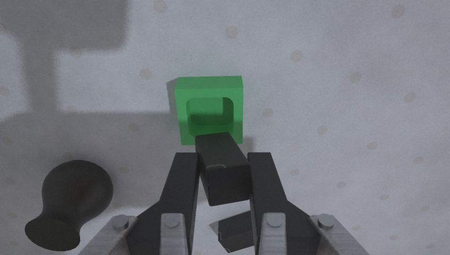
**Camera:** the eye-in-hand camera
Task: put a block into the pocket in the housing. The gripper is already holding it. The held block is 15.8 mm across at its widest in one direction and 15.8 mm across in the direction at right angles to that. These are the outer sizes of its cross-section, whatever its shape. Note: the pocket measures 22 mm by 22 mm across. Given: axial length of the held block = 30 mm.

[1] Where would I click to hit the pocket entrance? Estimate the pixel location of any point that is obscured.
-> [210, 118]

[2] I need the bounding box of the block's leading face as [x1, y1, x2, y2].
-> [194, 131, 229, 166]

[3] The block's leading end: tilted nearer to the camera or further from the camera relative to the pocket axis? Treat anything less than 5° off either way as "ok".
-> Further

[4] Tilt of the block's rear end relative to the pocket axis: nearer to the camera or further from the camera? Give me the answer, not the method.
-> Nearer

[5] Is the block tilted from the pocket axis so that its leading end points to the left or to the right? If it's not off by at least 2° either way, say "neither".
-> Left

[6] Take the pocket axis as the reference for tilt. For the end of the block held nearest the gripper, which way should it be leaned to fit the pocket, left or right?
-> left

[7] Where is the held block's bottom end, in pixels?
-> [212, 149]

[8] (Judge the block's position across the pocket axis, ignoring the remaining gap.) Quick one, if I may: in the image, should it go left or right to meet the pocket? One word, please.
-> left

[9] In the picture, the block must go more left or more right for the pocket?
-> More left

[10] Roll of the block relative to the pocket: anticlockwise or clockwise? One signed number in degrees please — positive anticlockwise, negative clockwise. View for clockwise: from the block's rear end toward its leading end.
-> -1.3

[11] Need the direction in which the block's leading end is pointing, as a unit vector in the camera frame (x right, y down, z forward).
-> [-0.24, -0.37, 0.90]

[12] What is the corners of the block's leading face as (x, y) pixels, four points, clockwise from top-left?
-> [194, 135], [229, 131], [229, 162], [196, 166]

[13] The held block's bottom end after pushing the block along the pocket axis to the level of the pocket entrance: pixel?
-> [213, 133]

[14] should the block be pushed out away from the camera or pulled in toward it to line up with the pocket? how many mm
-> pulled in toward the camera, 8.5 mm

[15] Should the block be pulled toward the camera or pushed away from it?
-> pulled

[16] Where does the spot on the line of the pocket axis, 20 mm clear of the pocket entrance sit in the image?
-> [208, 143]
